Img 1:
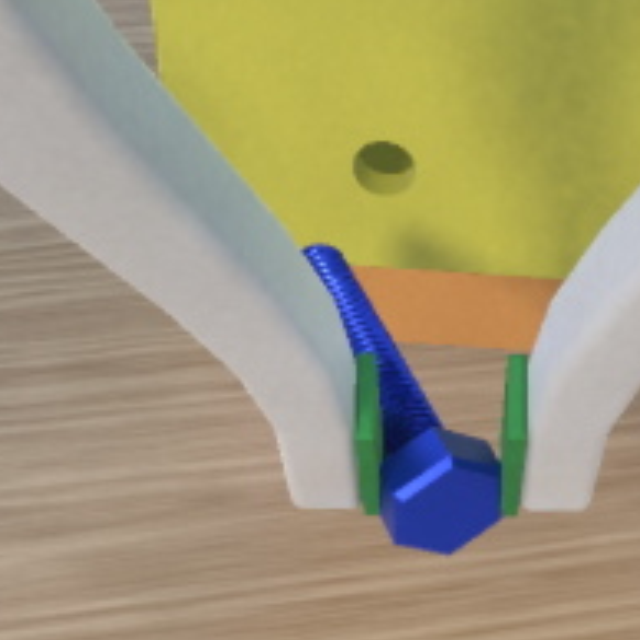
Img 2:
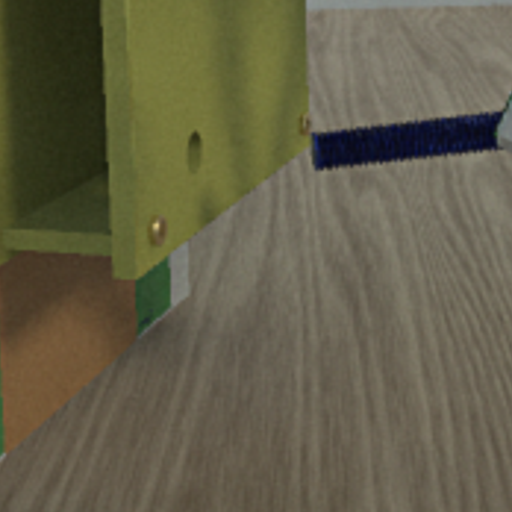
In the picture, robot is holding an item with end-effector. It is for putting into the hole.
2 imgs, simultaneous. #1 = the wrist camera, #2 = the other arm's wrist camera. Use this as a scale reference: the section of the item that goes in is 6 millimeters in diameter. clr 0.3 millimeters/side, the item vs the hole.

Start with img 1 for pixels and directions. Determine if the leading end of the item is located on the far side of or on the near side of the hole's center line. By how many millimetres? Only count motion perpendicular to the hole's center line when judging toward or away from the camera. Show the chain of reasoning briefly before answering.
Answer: Img 1: leading end at (315, 269), hole at (384, 168)
Img 2: leading end at (313, 152), hole at (194, 153)
Let g be the gap along the axis, d the offset away from img 1's camera, and s the offset to the right in img 1
s ≈ -4.5 mm
In img 1 it looks 10.3 mm out along the axis: 0.56 g + 0.83 d + 0.02 s = 10.3
In img 2 it looks 17.0 mm out along the axis: 0.93 g + 0.01 d + 0.36 s = 17.0
Solving: g = 20.0 mm, d = -1.0 mm
=> Near side, 1.0 mm
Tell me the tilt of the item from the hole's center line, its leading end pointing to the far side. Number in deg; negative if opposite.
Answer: 9
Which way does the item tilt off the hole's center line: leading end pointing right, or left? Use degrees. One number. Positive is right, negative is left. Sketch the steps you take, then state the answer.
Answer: Leading end at (315, 269)
30 mm back along its center line: (423, 461)
If it were straight, that would be at (264, 489)
The difference has a component of 149.4 px right
At about 12.16 px/mm, that's 149.4 / 12.16 = 12.3 mm
Its tail end leans asin(12.3 / 30) = 24° that way, so its leading end points left
=> -24
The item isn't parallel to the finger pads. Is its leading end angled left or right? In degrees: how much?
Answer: Left, 21°
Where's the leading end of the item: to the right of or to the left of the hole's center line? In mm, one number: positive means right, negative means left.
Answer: -4.5
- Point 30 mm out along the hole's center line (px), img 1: (346, 356)
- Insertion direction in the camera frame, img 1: [0.09, -0.75, 0.66]
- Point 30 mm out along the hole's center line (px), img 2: (388, 161)
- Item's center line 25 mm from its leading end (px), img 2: (481, 132)
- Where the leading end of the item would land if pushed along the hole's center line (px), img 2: (183, 146)
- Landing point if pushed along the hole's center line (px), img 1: (342, 150)
